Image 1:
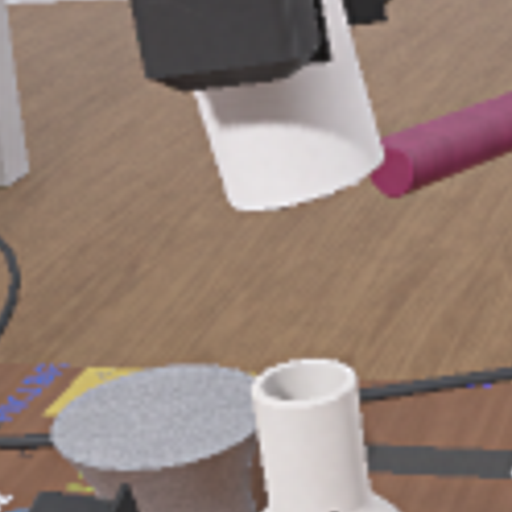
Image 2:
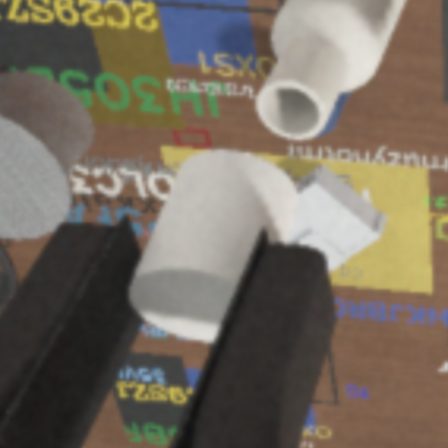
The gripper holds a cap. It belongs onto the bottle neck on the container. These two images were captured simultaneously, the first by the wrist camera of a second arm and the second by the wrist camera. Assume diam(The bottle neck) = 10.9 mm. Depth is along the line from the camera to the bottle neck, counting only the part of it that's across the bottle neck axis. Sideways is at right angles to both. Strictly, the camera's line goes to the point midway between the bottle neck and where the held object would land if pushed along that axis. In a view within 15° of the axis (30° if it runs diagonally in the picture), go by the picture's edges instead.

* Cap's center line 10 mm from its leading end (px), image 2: (216, 251)
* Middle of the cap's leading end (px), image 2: (238, 188)
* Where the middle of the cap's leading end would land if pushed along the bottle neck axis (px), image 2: (289, 95)
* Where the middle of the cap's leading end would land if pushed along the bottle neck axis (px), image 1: (329, 382)
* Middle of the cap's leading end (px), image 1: (307, 179)
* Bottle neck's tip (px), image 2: (291, 111)

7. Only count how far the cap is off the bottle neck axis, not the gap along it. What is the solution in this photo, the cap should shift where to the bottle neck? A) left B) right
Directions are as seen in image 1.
A

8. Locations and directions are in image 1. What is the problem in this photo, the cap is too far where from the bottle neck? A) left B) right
B

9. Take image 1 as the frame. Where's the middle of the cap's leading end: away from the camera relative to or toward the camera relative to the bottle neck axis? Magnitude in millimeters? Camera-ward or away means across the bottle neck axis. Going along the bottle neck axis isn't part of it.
1.2 mm toward

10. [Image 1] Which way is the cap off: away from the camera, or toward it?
toward
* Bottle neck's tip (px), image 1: (303, 381)
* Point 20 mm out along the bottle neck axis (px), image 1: (281, 195)

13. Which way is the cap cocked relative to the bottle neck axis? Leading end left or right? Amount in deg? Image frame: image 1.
11° right

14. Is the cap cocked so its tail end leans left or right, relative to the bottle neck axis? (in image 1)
Left
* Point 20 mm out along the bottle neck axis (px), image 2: (245, 196)
